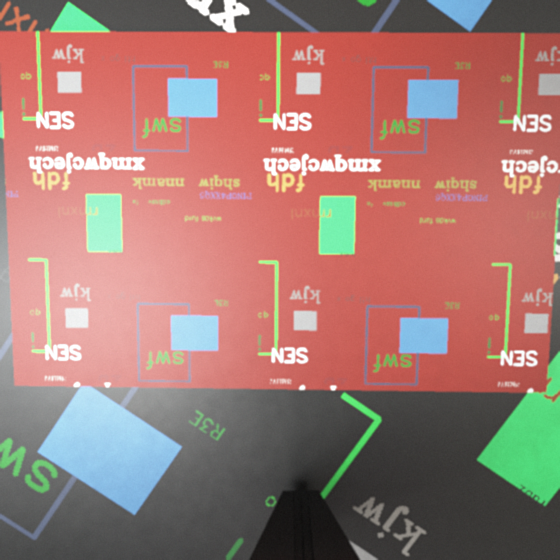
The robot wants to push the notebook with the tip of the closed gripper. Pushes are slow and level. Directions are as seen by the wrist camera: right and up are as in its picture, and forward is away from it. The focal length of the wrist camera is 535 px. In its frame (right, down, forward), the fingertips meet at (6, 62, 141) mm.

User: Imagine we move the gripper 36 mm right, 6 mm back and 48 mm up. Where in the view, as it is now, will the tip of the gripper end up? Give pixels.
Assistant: (442, 331)

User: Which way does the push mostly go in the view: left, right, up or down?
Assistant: up

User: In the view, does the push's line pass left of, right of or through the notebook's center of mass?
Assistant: Right of it

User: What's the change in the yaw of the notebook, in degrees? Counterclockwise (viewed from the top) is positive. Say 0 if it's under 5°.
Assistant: 16

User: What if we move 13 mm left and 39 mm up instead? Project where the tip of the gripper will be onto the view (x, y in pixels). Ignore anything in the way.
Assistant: (252, 364)

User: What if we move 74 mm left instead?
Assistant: (22, 513)
